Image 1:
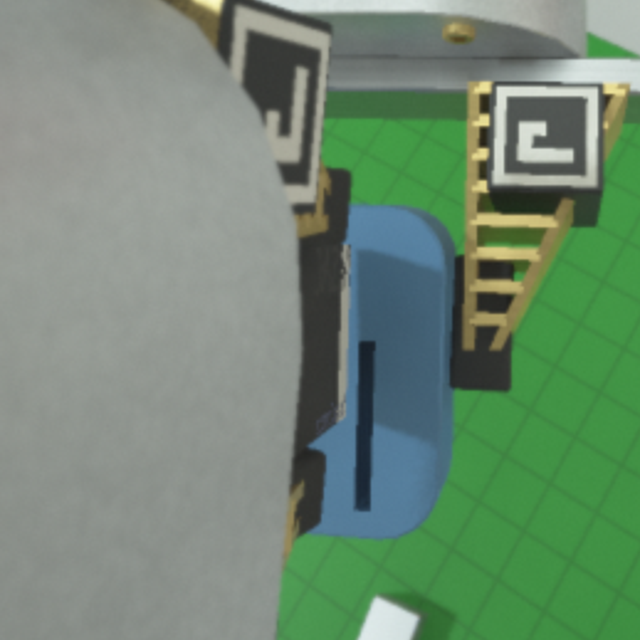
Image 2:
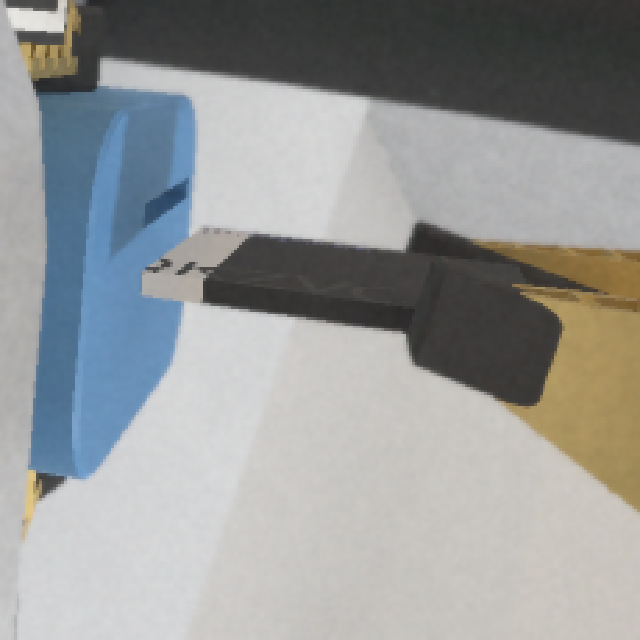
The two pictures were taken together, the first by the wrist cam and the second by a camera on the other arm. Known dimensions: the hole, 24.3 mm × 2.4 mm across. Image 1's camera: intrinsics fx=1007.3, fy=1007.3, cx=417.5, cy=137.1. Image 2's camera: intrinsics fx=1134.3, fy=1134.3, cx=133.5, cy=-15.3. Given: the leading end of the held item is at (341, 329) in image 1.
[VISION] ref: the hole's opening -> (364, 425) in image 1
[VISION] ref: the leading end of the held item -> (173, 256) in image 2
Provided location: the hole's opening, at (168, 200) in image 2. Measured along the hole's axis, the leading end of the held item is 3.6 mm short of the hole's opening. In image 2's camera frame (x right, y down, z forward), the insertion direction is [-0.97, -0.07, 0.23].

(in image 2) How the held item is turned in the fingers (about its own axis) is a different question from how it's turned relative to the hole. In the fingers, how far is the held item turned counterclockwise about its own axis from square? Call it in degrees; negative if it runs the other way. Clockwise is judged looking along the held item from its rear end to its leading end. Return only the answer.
4
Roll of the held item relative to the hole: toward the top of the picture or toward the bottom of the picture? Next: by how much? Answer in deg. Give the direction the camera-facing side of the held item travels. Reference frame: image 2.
1° down
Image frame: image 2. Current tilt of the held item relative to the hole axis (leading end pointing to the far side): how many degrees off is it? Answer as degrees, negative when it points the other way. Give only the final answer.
3
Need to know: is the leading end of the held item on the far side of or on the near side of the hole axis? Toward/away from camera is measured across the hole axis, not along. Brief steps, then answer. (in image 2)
Image 2: leading end at (173, 256), hole at (168, 200)
Image 1: leading end at (341, 329), hole at (364, 425)
Let g be the gap along the axis, d the offset away from image 2's camera, and s the offset downward in image 2
s ≈ 5.5 mm
In image 2 it looks 1.1 mm out along the axis: 0.98 g + 0.18 d = 1.1
In image 1 it looks -7.6 mm out along the axis: 0.29 g + 0.83 d + 0.47 s = -7.6
Solving: g = 3.6 mm, d = -13.5 mm
So: Near side
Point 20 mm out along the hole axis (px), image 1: (333, 462)
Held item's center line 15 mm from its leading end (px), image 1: (316, 339)
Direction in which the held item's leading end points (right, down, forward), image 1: [0.14, 0.10, 0.98]
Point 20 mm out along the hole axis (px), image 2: (355, 222)
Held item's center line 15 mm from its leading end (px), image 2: (332, 278)
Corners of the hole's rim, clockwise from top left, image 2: (144, 204), (189, 177), (187, 197), (142, 229)
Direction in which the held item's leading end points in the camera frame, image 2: [-0.96, -0.06, 0.28]
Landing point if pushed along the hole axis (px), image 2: (136, 252)
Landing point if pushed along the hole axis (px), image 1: (346, 326)
